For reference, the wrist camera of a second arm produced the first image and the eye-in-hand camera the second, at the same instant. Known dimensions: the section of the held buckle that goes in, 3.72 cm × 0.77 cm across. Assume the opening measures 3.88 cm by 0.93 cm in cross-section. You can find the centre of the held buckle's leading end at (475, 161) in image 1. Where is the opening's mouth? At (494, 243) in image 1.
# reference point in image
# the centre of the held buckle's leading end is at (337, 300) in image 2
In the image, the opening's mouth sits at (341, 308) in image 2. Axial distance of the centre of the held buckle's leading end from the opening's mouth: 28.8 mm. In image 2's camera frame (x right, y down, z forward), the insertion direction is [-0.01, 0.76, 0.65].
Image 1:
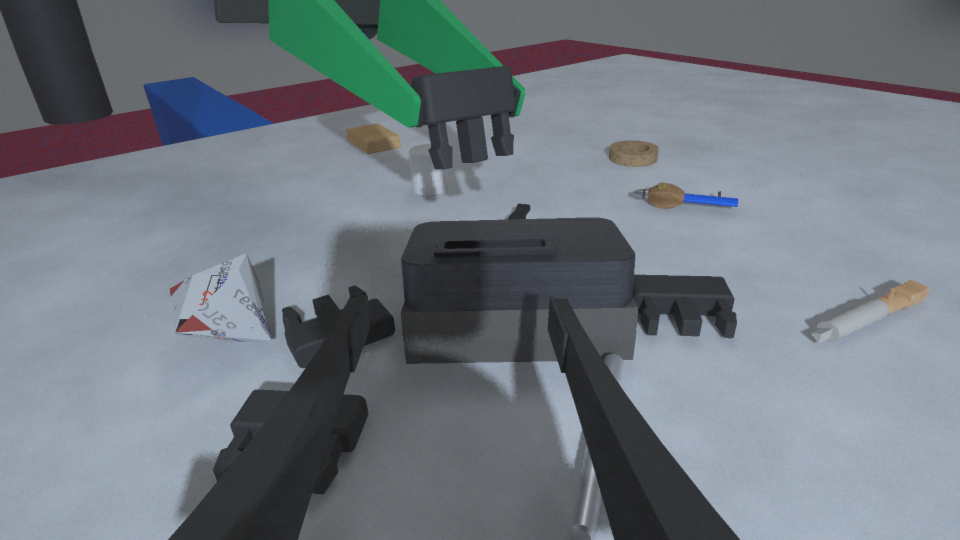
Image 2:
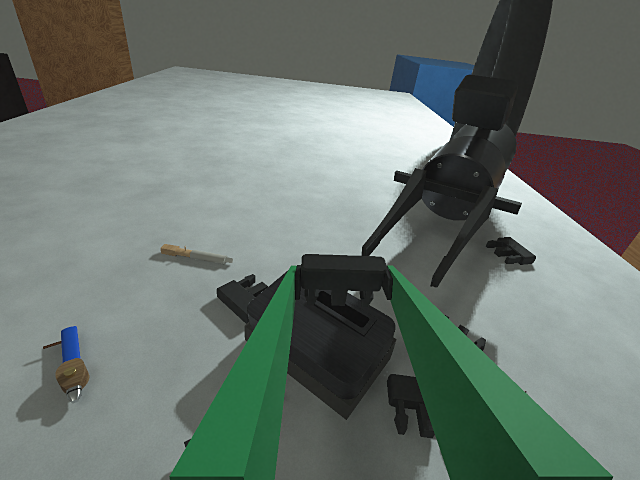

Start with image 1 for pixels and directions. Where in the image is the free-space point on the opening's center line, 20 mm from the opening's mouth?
(493, 192)
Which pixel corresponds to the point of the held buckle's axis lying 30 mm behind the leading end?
(464, 81)
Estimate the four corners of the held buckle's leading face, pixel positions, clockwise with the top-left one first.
(434, 169), (502, 154), (514, 154), (444, 169)
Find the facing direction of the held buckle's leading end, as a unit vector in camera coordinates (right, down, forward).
[0.14, 0.95, 0.29]
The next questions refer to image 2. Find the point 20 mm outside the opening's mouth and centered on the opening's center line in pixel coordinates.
(342, 287)
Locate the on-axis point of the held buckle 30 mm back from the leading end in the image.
(343, 267)
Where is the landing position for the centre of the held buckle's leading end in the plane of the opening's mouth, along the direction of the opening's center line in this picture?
(335, 330)
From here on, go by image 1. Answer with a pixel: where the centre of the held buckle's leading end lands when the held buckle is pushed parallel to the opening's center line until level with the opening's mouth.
(477, 231)
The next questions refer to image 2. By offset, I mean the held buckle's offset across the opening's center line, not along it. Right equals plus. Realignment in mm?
2.4 mm
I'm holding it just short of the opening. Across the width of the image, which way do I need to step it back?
To the right.
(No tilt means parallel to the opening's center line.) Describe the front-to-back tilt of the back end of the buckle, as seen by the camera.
Leaning toward the camera
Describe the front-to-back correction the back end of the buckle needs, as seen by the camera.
Leaning away from the camera
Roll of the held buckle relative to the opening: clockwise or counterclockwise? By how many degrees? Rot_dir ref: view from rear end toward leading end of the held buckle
Counterclockwise, 38 degrees
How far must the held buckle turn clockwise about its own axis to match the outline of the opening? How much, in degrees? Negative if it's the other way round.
+38
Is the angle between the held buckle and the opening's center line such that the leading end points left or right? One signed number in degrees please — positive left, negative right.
+3
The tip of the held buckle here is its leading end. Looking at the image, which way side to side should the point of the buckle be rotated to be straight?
Right
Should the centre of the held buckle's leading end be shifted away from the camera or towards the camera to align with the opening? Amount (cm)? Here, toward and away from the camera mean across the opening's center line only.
Away, 1.73 cm
